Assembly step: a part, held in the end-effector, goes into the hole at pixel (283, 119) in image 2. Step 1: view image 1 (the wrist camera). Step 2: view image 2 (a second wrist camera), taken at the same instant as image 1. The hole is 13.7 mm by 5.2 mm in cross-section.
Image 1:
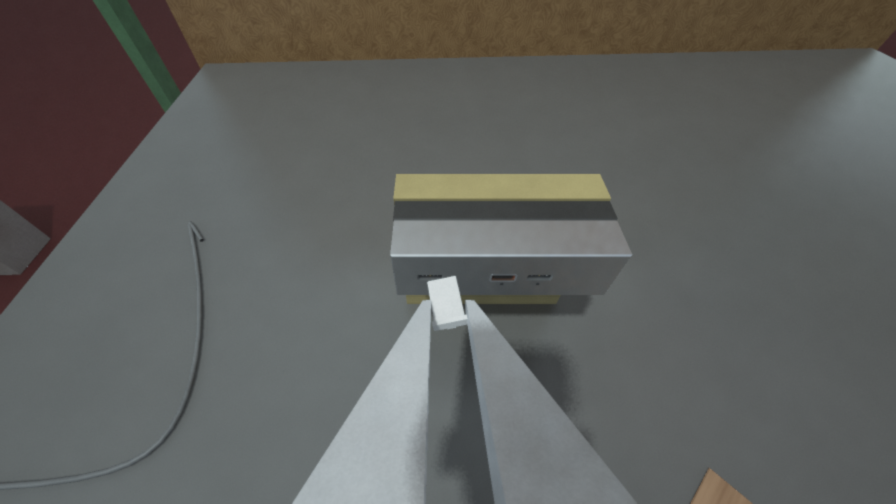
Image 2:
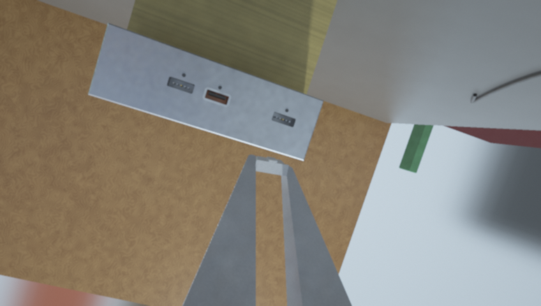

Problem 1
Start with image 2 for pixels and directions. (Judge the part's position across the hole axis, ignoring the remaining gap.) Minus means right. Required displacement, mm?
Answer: -13 mm
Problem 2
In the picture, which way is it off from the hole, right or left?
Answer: left
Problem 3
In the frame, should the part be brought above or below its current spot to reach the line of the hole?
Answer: Above
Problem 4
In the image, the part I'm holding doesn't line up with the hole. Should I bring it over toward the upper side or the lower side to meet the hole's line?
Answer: upper
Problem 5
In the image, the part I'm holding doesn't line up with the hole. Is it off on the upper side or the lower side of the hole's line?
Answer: lower
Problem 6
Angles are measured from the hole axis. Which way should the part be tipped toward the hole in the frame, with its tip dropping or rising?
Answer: rising
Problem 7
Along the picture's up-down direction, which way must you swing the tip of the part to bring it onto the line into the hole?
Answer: Upward
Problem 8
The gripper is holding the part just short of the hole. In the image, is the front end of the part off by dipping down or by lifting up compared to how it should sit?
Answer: down
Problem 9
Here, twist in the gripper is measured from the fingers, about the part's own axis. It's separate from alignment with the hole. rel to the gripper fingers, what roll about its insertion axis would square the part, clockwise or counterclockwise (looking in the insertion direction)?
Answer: clockwise
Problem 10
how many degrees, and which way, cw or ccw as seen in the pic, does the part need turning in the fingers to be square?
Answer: 8° cw
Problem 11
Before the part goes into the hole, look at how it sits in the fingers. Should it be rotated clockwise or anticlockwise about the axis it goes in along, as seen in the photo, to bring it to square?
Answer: It should be rotated clockwise.
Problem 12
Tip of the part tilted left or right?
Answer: Right
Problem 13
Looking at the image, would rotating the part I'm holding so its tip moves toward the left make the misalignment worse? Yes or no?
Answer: No
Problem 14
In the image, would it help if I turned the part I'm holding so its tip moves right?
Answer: No
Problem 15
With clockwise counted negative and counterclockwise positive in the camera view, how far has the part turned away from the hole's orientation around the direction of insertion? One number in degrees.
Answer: +8°
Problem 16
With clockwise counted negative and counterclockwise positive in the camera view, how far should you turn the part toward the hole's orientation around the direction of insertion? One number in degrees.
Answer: -8°
